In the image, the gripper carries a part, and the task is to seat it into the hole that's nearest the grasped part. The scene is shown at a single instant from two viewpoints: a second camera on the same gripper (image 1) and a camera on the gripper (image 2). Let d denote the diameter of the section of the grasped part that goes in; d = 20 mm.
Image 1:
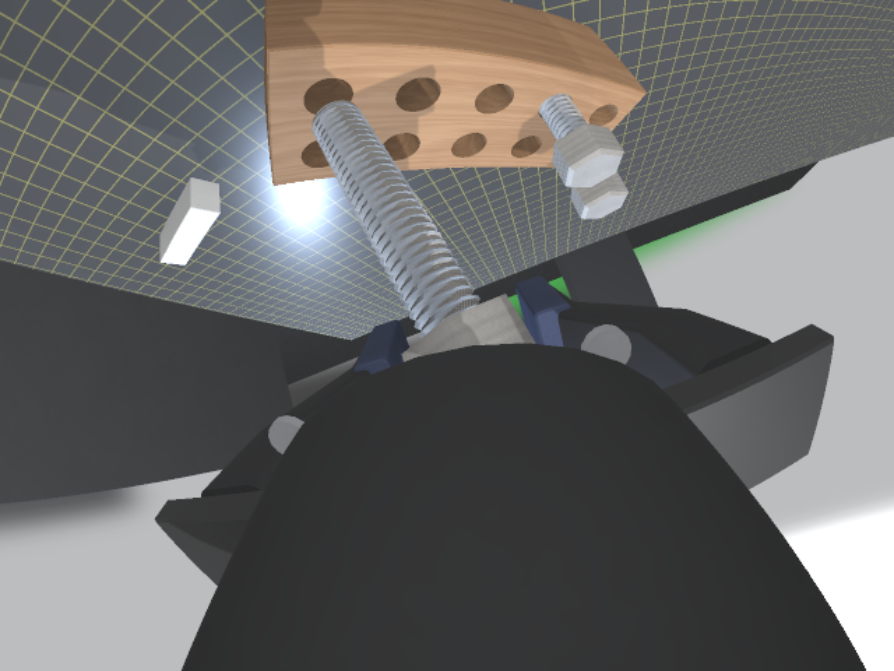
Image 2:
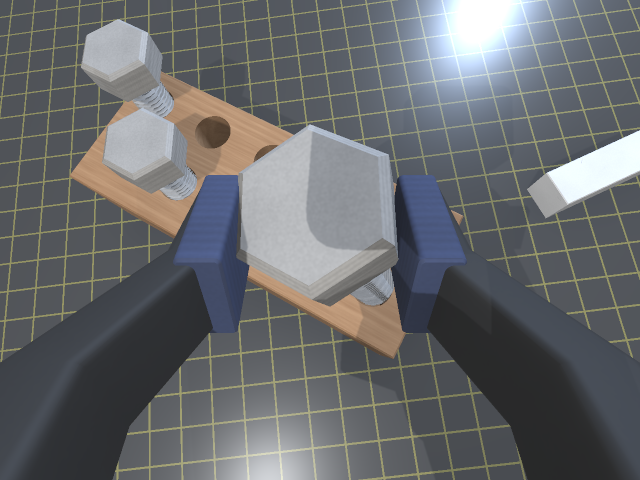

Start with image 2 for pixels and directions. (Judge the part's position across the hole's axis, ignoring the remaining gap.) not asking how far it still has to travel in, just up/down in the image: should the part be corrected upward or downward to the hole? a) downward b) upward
b
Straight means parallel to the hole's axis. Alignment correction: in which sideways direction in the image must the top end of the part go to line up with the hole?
Right
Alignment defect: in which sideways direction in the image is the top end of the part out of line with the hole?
Left
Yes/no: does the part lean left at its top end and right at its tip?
yes
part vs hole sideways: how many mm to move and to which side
0.9 mm, right
